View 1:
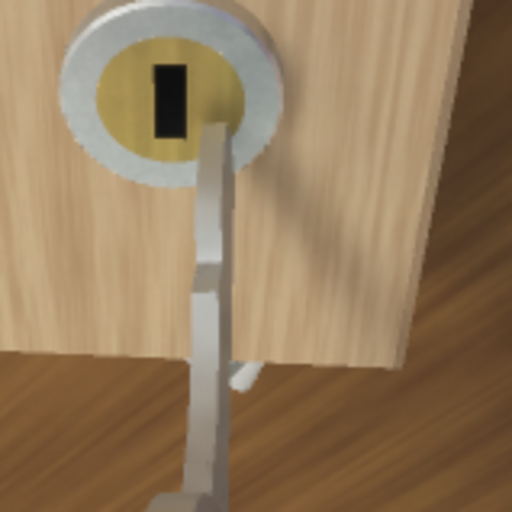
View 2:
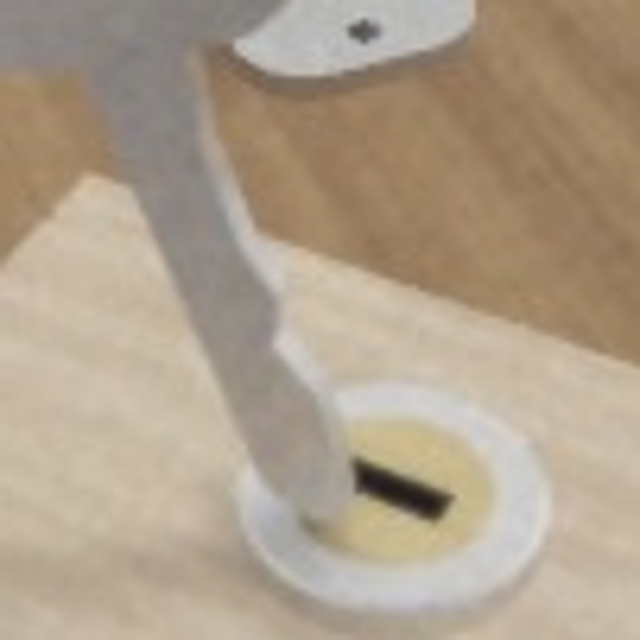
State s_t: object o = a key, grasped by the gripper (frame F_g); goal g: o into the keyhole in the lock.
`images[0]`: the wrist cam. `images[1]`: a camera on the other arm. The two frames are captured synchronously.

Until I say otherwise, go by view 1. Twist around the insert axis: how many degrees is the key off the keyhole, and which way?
11°, counterclockwise
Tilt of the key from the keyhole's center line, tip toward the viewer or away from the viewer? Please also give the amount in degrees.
21° toward
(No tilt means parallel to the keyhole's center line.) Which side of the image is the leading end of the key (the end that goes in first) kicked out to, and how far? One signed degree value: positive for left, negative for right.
2°
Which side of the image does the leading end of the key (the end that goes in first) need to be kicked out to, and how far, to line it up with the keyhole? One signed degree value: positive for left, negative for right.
-2°
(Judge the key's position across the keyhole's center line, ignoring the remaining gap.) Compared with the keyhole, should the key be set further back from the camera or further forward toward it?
Further forward
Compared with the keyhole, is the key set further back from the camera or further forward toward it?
Further back
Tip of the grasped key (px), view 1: (216, 129)
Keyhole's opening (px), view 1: (170, 102)
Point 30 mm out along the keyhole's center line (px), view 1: (142, 353)
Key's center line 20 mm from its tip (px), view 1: (210, 342)
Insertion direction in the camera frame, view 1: [0.06, -0.66, 0.74]
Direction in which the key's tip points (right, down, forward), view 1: [0.04, -0.89, 0.45]
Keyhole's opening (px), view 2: (392, 489)
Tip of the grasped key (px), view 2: (334, 508)
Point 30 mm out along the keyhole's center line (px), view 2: (404, 114)
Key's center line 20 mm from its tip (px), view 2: (223, 249)
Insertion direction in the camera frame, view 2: [0.04, 0.75, 0.66]
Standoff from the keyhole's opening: 1.1 mm
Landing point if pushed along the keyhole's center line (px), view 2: (334, 520)
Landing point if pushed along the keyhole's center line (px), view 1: (216, 122)
